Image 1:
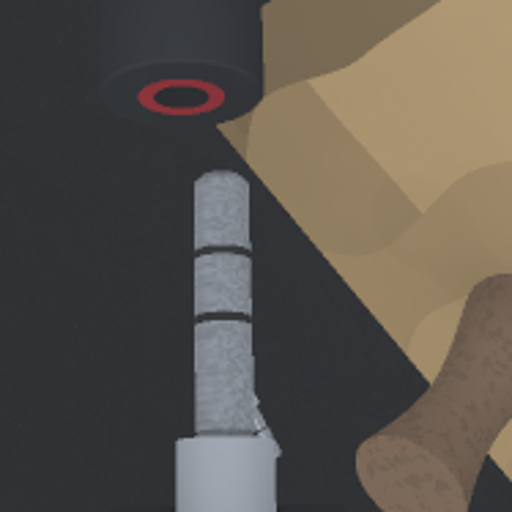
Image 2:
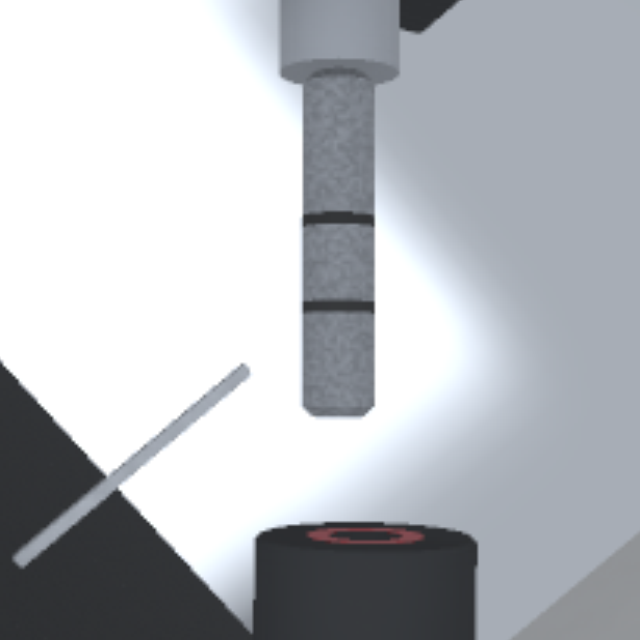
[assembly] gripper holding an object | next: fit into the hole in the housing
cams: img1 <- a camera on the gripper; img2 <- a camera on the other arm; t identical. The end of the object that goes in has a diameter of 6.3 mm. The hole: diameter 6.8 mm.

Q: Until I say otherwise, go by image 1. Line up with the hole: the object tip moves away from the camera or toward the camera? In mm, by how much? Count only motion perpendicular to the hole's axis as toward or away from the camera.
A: Away, 1.6 mm
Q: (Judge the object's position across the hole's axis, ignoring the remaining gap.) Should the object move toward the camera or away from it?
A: away
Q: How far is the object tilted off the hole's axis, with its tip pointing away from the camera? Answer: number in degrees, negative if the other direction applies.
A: -1.0
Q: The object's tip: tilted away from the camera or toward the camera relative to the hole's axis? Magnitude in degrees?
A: Toward, 1.0°
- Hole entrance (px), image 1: [181, 97]
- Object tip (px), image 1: [220, 177]
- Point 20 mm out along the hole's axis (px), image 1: [182, 256]
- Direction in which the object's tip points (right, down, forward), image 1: [-0.01, -0.95, 0.32]
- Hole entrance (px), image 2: [365, 535]
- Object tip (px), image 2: [337, 416]
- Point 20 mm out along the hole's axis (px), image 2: [368, 315]
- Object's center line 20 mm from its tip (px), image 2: [338, 188]
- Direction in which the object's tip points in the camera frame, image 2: [0.00, 1.00, -0.01]
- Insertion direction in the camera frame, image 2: [-0.01, 1.00, 0.01]
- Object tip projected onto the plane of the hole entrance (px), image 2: [336, 541]
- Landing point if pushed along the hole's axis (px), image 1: [219, 91]
